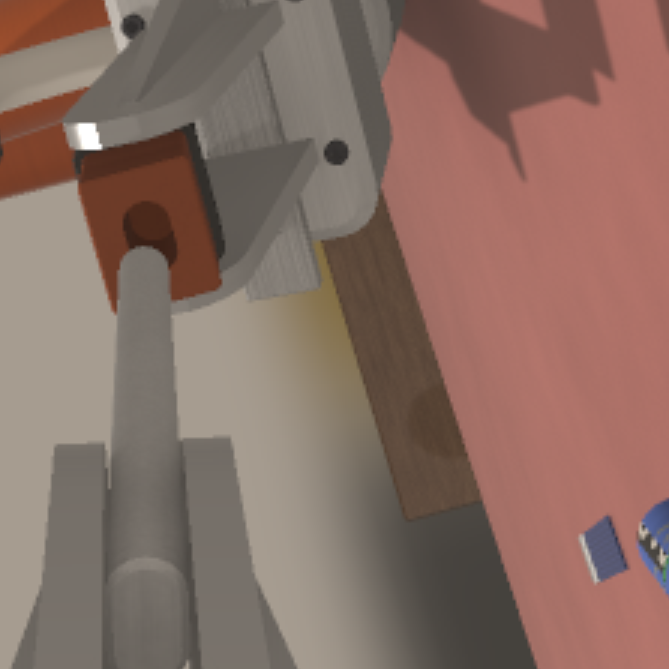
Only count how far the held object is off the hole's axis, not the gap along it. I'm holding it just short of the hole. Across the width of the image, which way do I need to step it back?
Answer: To the right.
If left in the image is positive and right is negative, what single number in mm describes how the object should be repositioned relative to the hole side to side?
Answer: -0.9 mm
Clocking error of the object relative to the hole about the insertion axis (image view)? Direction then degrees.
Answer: CW 13.1 deg
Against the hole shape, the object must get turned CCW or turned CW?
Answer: CCW
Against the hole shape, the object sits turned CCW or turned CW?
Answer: CW
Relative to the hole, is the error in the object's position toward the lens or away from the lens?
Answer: Toward the lens
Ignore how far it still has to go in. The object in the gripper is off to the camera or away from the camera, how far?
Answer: To the camera, 1.2 mm.
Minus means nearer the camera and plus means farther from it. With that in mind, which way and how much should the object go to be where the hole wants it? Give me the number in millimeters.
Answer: +1.2 mm
